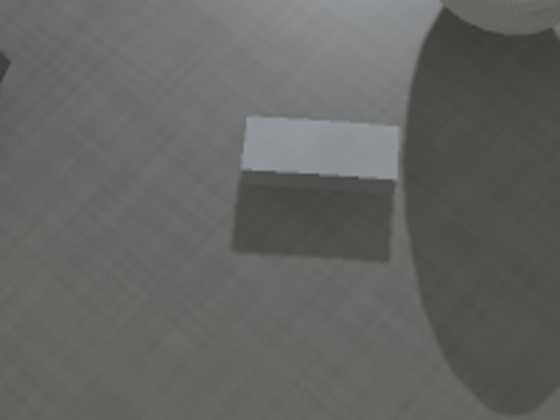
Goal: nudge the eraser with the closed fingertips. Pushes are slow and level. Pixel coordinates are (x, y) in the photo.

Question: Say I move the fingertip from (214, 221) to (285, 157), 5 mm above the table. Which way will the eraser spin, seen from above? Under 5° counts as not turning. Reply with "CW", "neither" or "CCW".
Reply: CW
